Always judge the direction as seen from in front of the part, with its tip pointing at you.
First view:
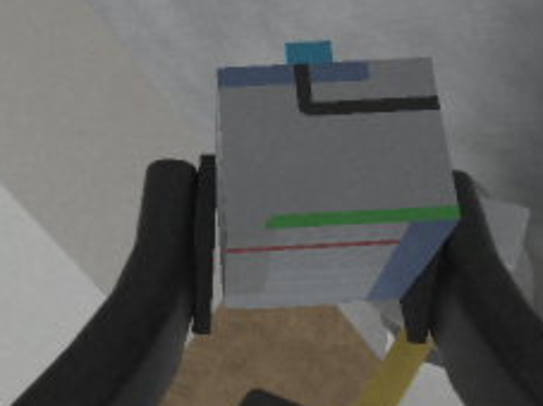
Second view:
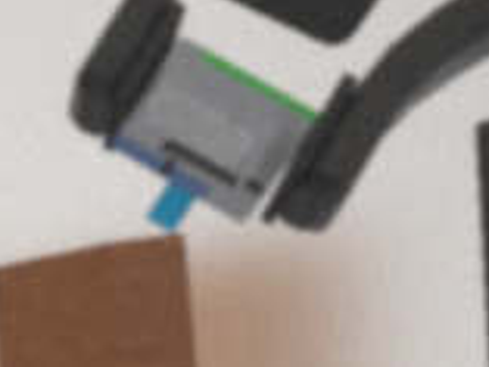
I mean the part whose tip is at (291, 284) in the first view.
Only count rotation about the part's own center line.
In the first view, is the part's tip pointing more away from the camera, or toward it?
away
